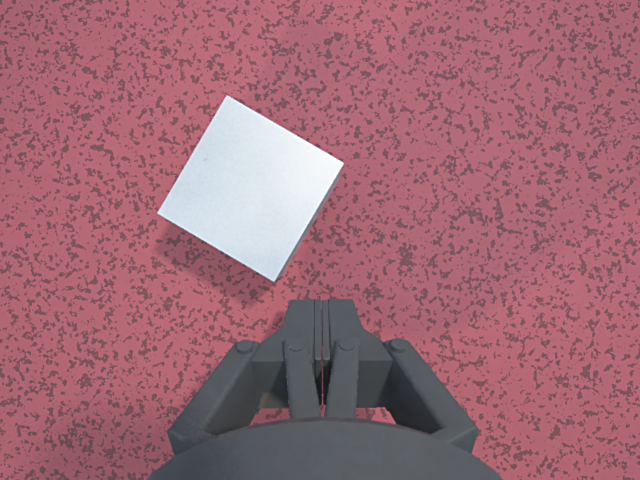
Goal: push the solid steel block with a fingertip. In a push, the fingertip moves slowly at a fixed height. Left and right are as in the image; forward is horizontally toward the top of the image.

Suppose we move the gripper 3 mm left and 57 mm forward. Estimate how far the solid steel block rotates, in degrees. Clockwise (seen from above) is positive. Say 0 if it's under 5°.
-30

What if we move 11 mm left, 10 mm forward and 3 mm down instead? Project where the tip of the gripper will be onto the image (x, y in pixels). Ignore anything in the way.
(291, 292)

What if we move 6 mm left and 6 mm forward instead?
(304, 304)
